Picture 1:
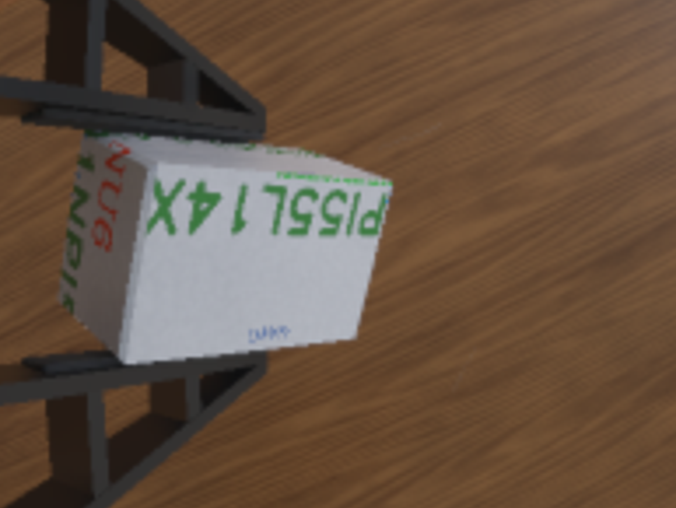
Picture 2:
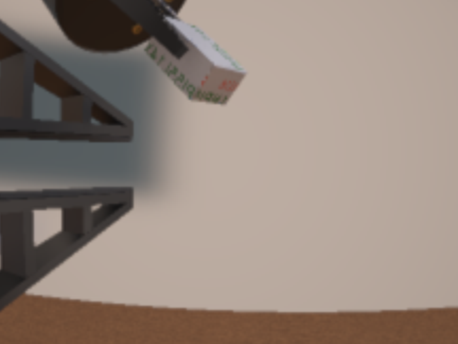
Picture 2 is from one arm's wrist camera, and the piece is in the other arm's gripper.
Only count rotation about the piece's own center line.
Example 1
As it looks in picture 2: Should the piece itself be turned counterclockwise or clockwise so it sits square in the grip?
Clockwise
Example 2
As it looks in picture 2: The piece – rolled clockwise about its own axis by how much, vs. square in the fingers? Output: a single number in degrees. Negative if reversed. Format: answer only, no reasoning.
-19
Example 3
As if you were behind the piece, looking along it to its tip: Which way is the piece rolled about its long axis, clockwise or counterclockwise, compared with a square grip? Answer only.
Clockwise
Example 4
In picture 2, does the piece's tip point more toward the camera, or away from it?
Toward
